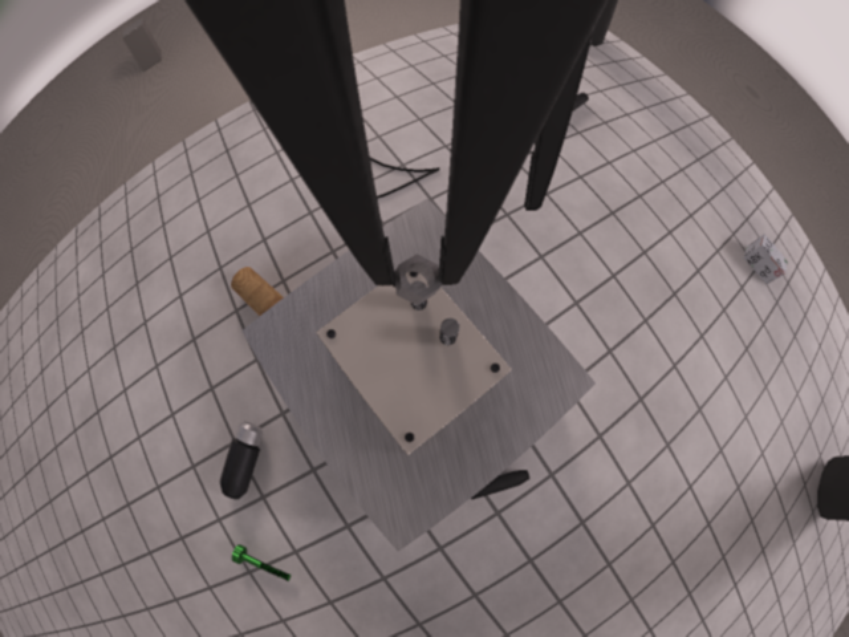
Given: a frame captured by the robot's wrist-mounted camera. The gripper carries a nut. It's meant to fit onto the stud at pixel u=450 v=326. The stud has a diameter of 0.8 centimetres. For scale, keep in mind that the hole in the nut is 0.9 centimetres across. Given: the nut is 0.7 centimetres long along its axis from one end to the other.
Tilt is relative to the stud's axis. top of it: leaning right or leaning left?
right
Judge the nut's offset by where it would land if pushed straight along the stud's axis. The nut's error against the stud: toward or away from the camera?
Away
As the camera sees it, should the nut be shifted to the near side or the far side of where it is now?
the near side
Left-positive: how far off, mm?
13.7 mm
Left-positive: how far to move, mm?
-13.7 mm
